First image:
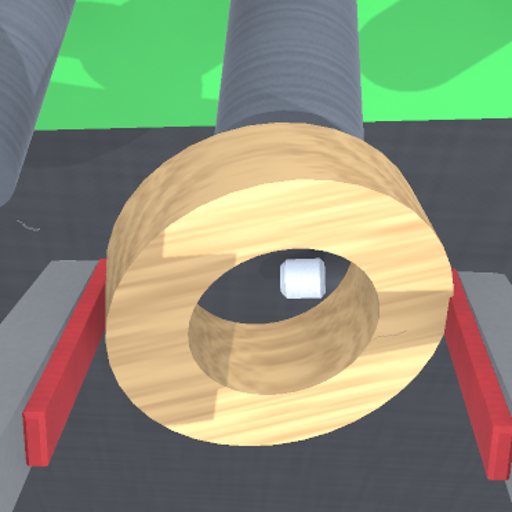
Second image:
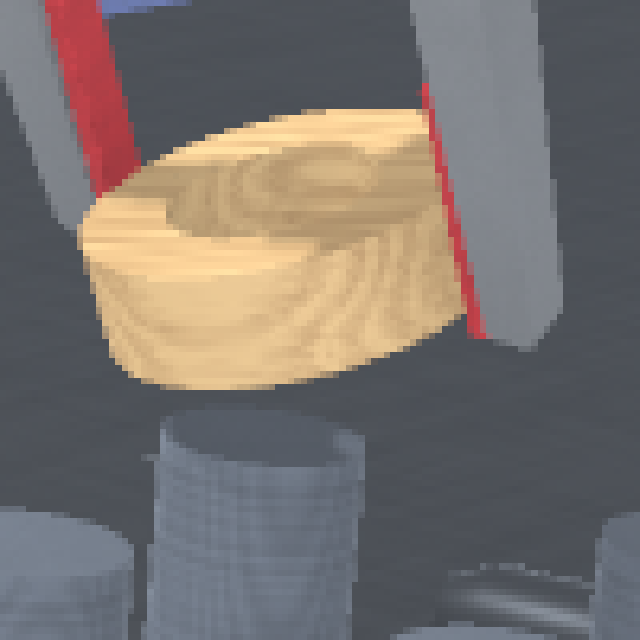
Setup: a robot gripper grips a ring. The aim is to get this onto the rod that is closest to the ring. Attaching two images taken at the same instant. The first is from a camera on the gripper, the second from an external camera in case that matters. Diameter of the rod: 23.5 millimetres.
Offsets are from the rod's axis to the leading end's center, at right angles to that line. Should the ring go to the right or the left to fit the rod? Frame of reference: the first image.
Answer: It should go to the right.
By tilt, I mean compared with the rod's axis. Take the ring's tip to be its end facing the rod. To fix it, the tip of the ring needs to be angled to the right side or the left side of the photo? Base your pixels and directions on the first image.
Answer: It needs to be angled to the right side.
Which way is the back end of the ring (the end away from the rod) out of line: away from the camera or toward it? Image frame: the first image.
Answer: Toward it
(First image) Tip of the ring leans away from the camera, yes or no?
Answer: Yes
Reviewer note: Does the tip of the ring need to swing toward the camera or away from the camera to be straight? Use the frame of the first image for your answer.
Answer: The tip needs to swing 17° toward the camera.
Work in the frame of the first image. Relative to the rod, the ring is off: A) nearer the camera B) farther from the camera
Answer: B
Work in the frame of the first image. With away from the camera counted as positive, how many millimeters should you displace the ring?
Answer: -2.4 mm
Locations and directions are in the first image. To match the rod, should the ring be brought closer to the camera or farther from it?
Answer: Closer
